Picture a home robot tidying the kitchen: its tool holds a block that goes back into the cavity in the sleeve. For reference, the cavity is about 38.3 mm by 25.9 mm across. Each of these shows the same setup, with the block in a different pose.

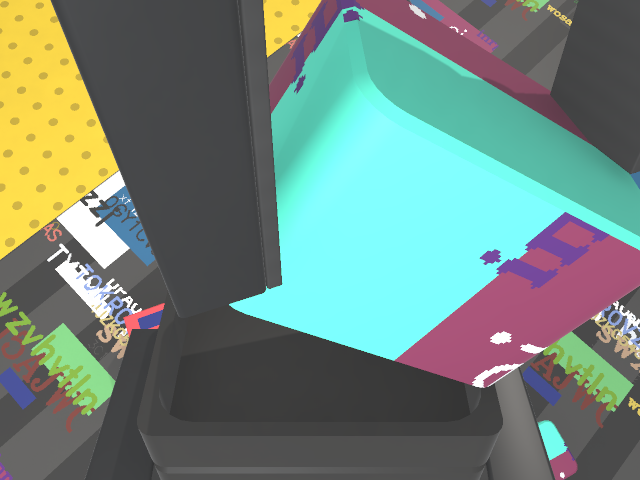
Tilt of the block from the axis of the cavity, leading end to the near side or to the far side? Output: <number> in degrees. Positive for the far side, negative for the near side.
-2

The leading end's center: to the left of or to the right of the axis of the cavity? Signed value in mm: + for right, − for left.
4.4

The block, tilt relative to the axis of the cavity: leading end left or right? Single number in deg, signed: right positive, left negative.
-32

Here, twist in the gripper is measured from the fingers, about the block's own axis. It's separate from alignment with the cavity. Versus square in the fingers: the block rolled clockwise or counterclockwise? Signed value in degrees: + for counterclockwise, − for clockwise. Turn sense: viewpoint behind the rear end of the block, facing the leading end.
-24

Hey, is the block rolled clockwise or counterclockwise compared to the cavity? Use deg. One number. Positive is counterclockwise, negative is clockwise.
3

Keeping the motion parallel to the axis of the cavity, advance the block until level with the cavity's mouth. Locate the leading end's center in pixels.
(353,327)

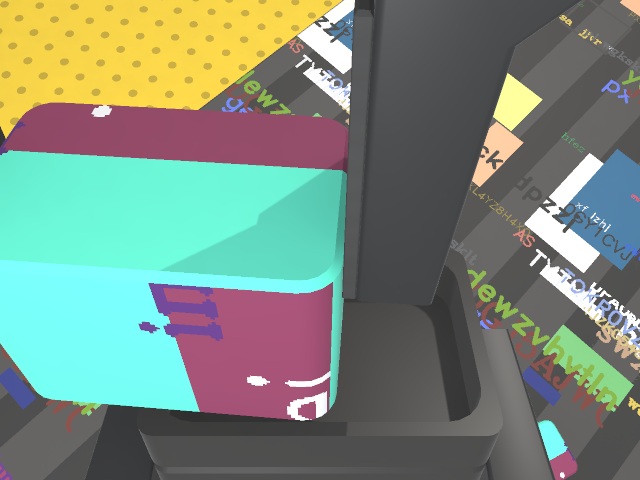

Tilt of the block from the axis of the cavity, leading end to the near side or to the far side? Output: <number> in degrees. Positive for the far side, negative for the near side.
4

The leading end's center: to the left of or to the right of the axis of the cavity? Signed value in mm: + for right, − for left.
-15.2

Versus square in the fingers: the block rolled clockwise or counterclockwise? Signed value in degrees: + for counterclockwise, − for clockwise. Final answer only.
0

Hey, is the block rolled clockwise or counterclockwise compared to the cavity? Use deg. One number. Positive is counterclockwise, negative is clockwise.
-5

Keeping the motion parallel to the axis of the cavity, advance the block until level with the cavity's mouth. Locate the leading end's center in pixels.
(200,330)

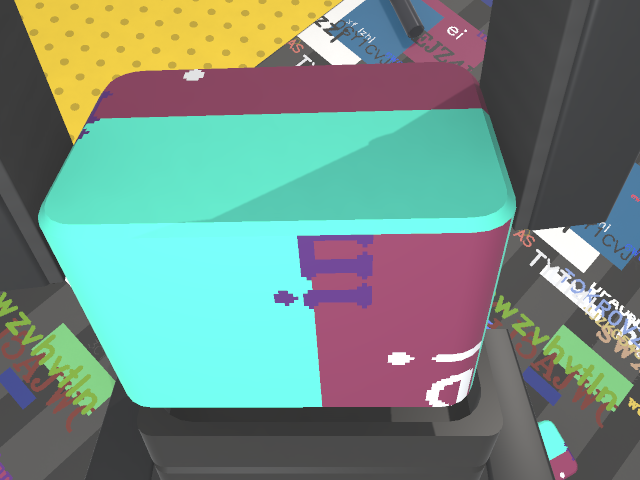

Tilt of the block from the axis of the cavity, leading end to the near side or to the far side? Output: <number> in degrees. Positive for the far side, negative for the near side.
0

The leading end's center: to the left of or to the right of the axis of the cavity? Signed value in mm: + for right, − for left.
-2.3

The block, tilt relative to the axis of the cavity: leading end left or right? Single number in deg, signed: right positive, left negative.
3

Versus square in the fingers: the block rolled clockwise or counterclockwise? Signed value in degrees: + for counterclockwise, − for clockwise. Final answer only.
-8

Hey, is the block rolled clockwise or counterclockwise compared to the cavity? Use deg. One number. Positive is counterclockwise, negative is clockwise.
-1

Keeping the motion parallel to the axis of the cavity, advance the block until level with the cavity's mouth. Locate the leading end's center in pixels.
(302,357)

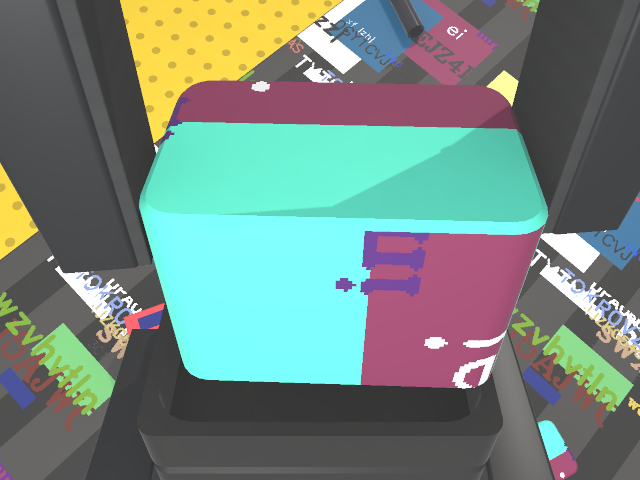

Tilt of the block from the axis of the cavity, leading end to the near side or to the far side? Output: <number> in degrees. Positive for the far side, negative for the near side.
0

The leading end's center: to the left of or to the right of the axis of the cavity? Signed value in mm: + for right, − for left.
2.2

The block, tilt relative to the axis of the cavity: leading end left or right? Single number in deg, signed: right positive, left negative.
0

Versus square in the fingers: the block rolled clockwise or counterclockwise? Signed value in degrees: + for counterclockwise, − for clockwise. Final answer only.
-8

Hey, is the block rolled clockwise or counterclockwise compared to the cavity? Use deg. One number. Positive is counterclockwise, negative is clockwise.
-2

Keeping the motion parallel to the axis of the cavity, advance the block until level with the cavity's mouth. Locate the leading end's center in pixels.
(337,320)

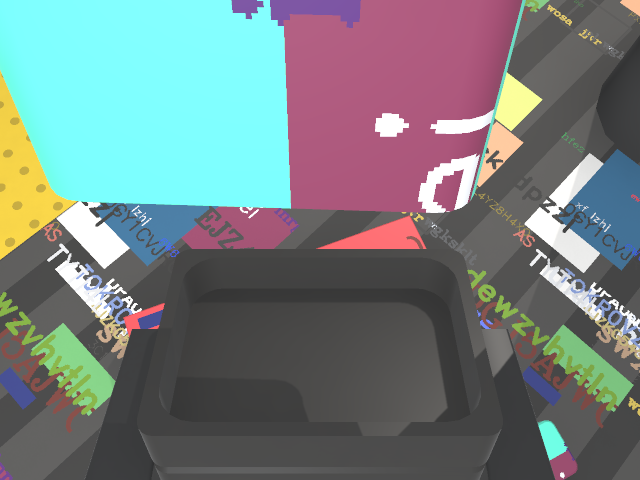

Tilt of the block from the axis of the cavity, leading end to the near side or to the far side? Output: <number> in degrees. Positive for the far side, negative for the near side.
2

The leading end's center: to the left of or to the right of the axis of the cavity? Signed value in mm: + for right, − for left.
-4.6

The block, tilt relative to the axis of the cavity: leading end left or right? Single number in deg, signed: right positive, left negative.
0

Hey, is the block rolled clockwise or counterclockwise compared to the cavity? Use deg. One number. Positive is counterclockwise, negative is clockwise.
-2

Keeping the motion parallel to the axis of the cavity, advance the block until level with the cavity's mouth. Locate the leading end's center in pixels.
(284,321)

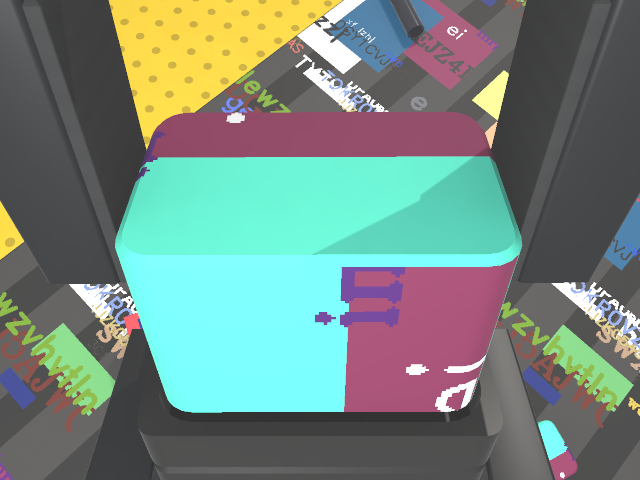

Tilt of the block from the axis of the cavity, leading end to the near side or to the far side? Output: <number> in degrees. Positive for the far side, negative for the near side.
0

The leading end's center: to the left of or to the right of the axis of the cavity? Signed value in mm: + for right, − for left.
0.0

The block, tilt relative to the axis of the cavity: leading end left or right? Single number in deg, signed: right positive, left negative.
0

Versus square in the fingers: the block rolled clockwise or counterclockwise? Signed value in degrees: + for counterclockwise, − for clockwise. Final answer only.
0

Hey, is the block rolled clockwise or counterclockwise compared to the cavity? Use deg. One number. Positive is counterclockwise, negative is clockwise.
0

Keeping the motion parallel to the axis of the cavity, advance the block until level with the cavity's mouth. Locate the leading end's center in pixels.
(319,333)

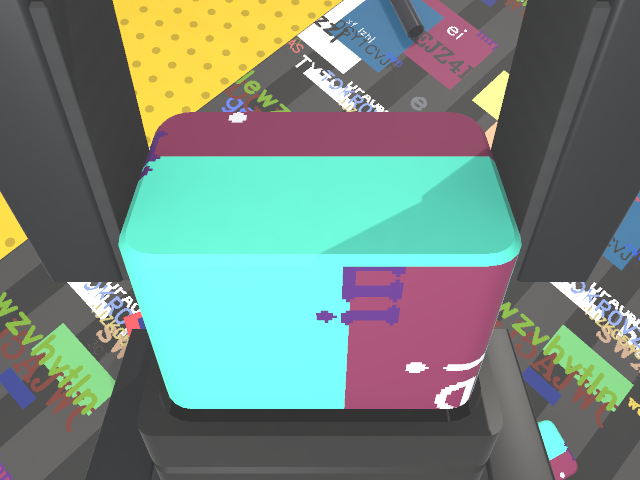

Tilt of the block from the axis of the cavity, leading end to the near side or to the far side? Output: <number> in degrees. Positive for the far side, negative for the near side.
0

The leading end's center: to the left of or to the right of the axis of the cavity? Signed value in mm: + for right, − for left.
0.0

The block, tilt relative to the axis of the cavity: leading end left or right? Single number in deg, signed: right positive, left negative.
0

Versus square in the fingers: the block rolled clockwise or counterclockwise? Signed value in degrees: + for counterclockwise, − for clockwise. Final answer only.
0

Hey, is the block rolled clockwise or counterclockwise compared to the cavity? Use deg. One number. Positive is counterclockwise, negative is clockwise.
0

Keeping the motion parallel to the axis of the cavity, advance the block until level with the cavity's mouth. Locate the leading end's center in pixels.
(319,329)

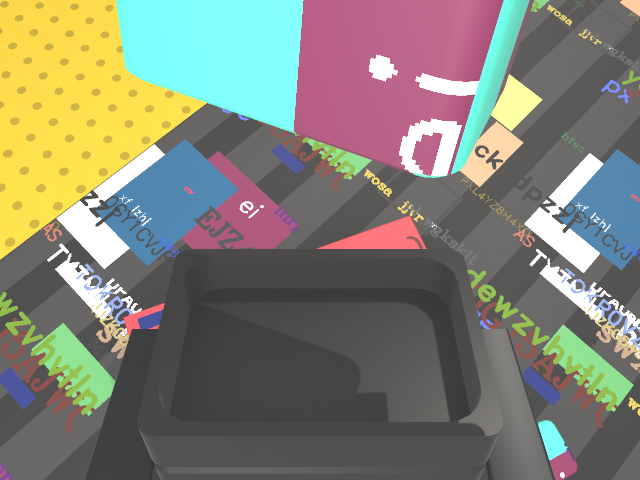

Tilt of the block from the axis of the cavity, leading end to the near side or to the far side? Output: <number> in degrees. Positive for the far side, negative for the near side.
-2

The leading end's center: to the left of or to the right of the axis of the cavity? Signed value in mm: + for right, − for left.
0.1

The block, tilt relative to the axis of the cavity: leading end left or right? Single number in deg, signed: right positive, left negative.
-5

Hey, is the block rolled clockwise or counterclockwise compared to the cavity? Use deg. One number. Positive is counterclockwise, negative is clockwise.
-25

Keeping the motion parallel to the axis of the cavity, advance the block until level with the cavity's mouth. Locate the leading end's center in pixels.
(320,267)
